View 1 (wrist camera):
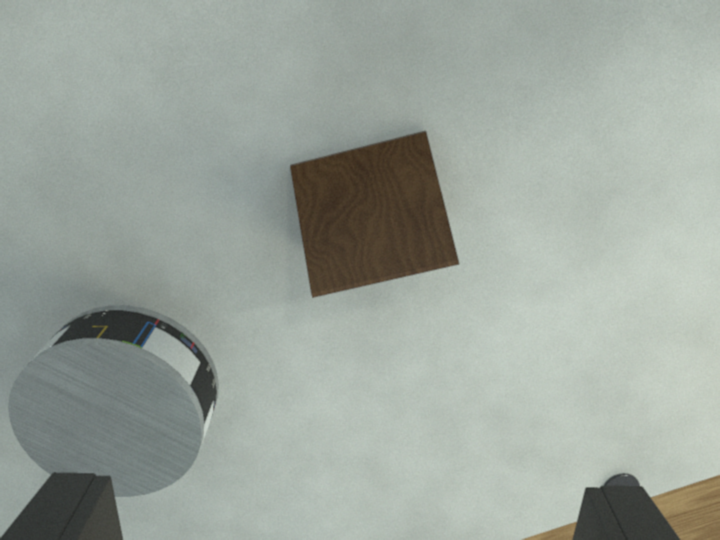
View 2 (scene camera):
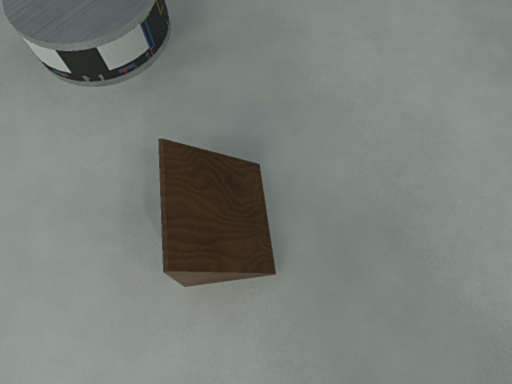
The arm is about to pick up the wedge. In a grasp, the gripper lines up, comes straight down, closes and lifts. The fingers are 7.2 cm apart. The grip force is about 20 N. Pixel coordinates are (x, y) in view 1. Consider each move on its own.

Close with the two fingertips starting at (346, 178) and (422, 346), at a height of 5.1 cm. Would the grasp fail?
Yes

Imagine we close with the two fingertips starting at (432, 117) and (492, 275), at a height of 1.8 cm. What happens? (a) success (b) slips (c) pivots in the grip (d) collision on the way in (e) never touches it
b
